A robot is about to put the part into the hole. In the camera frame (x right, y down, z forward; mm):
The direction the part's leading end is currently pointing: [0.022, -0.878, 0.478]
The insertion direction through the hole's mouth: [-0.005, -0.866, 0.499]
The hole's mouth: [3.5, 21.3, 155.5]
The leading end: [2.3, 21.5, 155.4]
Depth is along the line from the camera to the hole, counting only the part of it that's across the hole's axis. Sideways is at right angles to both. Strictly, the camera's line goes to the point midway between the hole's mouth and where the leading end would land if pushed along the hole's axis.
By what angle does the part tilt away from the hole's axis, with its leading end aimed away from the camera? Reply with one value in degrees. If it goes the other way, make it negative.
-1
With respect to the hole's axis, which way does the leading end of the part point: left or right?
right
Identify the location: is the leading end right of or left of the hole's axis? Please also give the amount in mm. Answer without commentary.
left, 1.3 mm
